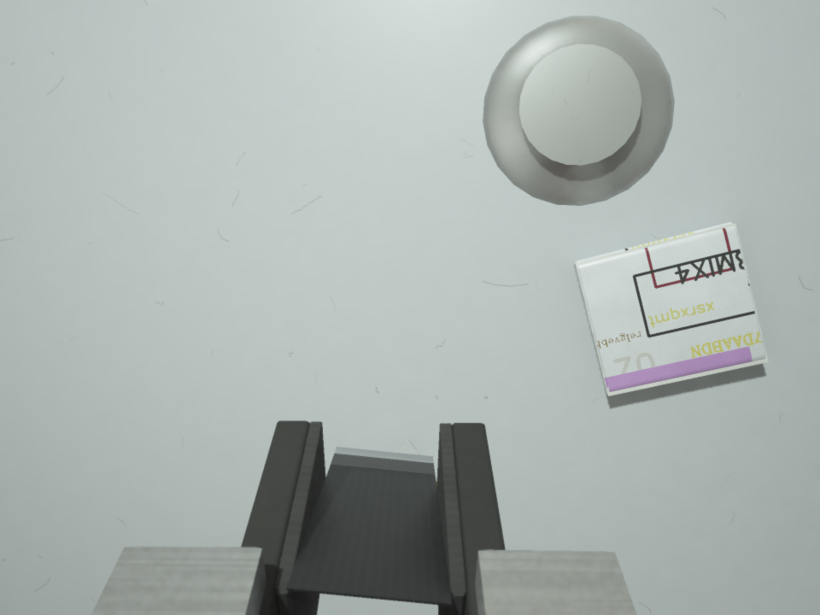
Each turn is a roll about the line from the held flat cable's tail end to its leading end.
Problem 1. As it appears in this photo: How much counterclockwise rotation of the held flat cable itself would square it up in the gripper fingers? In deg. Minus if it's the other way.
+5

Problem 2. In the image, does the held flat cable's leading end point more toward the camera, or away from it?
Away

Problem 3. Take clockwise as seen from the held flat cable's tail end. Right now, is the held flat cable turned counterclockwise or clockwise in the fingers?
Clockwise

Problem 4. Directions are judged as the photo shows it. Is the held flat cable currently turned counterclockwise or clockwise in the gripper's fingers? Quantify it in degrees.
5° clockwise
